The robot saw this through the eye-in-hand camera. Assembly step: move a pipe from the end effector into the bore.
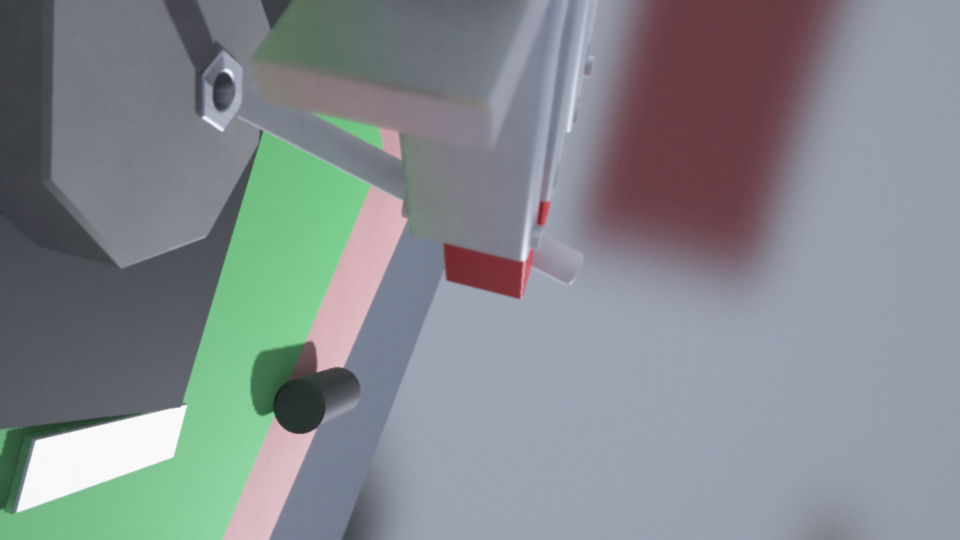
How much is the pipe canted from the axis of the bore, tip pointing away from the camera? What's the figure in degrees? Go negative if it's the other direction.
-15
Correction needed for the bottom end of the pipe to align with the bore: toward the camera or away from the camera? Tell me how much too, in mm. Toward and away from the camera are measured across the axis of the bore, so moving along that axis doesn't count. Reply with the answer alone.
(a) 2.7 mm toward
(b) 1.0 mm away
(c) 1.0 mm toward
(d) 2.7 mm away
c
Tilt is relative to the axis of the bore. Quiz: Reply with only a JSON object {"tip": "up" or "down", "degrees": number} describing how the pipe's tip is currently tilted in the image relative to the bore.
{"tip": "up", "degrees": 15}
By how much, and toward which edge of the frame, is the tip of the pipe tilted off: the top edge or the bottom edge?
15° toward the top edge
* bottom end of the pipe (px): x=247, y=100
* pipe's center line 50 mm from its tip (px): x=443, y=202
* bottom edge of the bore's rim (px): x=221, y=110
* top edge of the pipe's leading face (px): x=255, y=83
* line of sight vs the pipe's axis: 78 degrees
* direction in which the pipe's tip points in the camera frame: [-0.88, -0.44, -0.16]
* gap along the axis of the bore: 5.3 mm
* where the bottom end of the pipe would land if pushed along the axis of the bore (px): x=225, y=96
